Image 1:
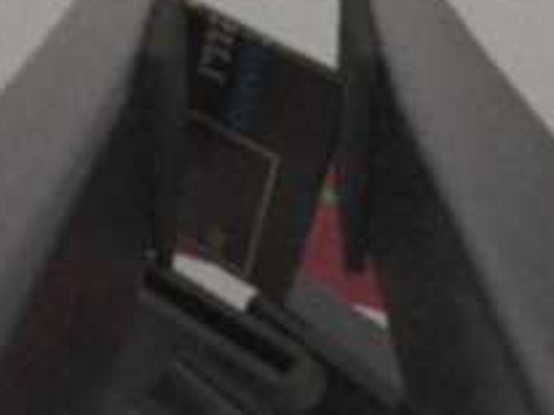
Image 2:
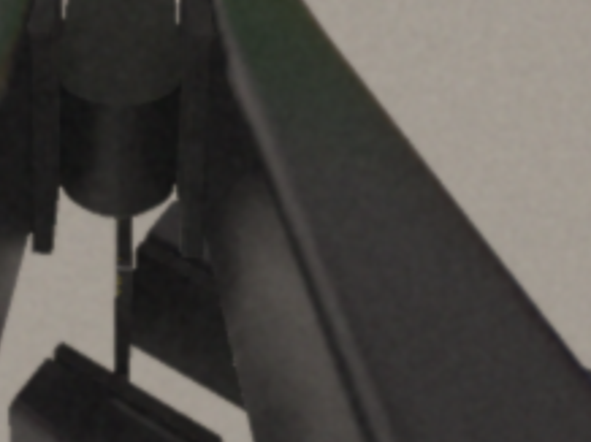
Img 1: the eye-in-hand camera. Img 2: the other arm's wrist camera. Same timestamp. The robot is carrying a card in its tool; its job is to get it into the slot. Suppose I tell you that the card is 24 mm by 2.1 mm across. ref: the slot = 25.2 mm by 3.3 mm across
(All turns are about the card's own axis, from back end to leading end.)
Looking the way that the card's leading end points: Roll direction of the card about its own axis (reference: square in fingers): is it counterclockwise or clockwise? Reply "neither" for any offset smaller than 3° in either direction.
Clockwise
